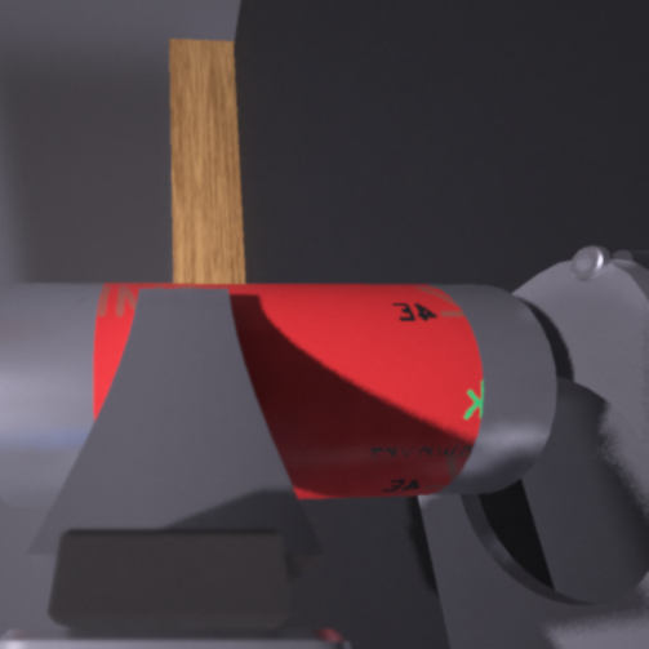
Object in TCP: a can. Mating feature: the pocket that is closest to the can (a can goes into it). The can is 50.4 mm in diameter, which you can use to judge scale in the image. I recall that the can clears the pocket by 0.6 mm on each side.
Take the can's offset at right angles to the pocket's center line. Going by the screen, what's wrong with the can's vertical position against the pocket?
It's high

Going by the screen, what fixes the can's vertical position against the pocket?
Bring it lower

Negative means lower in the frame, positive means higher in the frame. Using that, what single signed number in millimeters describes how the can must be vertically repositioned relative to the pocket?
-22.9 mm

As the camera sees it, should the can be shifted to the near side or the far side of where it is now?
the near side

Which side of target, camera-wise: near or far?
Far.

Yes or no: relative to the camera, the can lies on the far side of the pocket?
Yes
